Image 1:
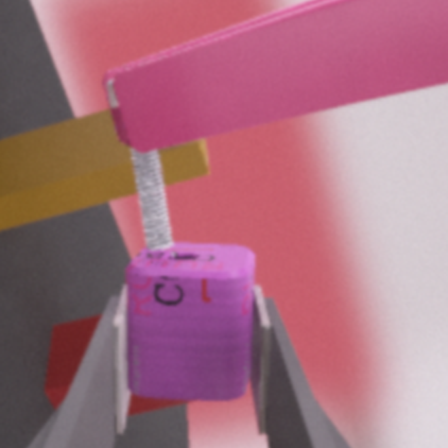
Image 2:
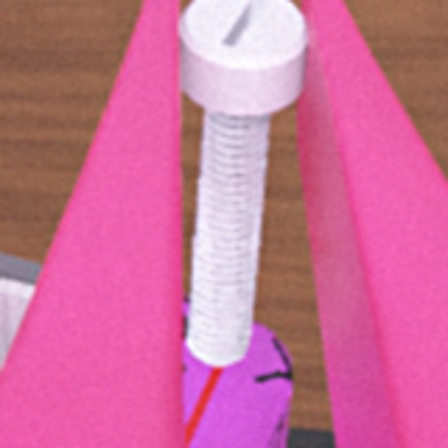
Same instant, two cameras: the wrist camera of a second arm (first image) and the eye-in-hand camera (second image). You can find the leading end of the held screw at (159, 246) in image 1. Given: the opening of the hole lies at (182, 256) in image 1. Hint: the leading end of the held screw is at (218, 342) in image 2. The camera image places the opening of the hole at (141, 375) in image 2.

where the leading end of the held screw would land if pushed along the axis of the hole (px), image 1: (159, 249)
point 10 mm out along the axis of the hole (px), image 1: (182, 208)
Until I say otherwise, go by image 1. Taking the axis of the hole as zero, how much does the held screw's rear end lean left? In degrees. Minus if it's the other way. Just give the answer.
9
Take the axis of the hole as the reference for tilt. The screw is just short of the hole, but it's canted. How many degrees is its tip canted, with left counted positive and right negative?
-9°
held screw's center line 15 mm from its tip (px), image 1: (149, 178)
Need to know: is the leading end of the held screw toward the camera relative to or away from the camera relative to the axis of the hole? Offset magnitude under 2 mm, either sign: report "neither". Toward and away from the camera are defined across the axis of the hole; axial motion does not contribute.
away
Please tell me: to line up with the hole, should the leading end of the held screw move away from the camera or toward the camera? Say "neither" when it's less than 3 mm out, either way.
toward
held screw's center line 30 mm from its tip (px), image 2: (239, 85)
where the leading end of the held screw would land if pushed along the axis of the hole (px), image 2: (218, 346)
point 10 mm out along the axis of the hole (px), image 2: (143, 307)
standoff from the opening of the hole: 0.6 mm
